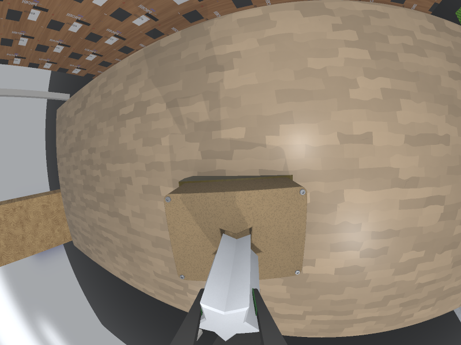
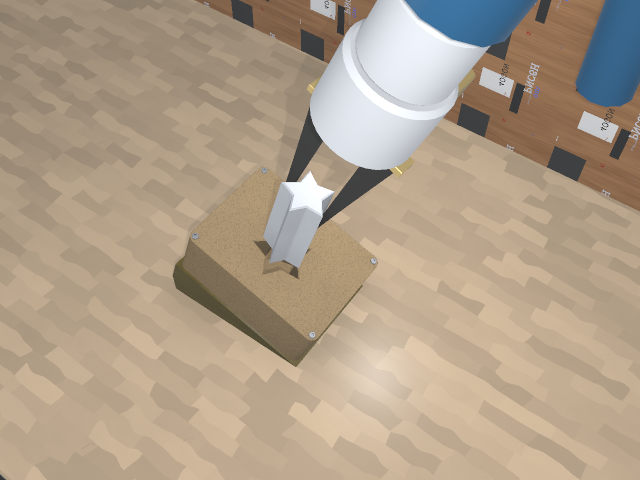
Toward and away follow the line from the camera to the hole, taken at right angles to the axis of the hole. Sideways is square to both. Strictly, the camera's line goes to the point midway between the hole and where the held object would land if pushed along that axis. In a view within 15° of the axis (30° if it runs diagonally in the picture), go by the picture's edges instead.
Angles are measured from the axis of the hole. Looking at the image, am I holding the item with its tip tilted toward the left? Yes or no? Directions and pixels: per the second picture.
No

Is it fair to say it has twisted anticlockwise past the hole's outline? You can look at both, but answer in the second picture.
No

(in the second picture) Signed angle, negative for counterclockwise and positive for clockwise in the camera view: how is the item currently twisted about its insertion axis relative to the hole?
3°

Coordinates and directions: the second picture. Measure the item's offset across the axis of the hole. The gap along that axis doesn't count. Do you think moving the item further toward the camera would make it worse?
No

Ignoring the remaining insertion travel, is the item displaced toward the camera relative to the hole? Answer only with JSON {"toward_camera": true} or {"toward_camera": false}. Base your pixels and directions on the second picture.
{"toward_camera": false}

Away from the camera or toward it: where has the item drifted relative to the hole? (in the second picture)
Away from it
